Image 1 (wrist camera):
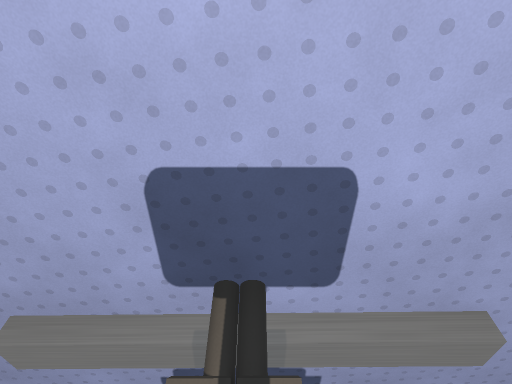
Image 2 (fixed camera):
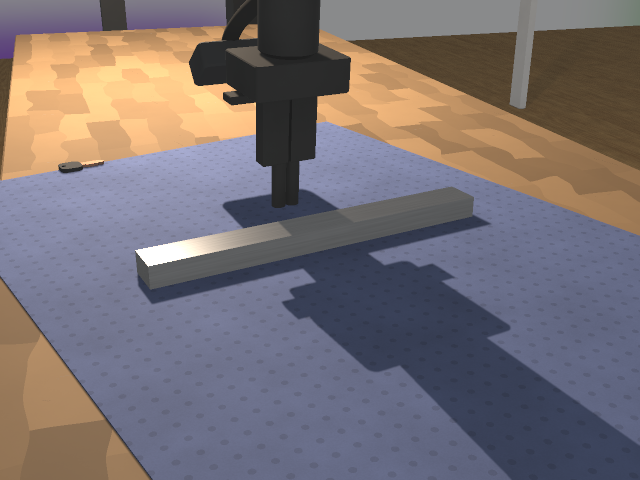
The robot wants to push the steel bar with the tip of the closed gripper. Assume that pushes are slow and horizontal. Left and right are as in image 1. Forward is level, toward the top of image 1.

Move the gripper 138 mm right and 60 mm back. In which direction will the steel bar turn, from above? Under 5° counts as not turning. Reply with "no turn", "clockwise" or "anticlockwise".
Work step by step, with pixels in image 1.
The push goes from (239, 286) to (488, 351).
In image 1, it goes mostly right.
The center of mass is at (245, 340). Projected to the push's height, it's at (245, 346).
The push's line passes above the center of mass.
Pushing right, above the center of mass, turns it clockwise.
Answer: clockwise

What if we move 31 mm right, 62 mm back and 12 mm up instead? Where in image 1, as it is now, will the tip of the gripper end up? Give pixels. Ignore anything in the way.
(300, 375)

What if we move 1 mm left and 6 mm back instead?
(238, 294)

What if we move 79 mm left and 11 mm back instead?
(71, 299)

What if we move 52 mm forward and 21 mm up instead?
(230, 238)

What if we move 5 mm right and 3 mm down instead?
(251, 279)
